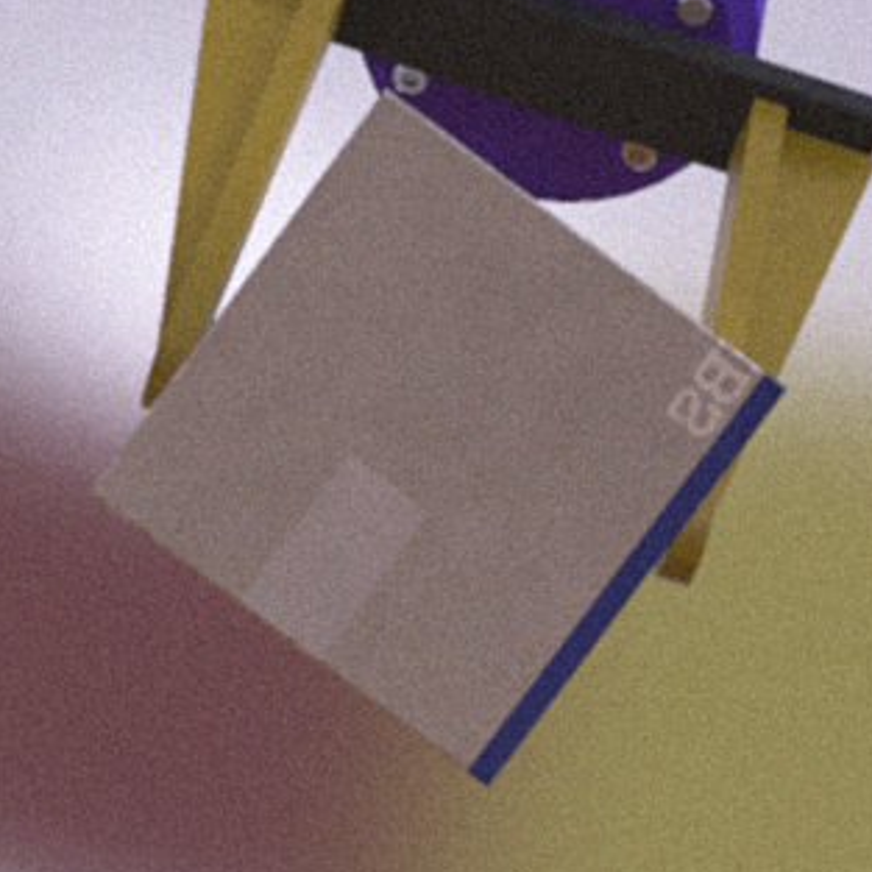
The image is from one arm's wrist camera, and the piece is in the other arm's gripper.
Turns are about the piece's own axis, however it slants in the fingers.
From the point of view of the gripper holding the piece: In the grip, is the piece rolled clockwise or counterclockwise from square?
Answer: Counterclockwise

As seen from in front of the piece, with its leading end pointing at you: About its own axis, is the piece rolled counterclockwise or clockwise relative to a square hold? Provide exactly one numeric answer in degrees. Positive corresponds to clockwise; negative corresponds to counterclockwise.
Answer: 18
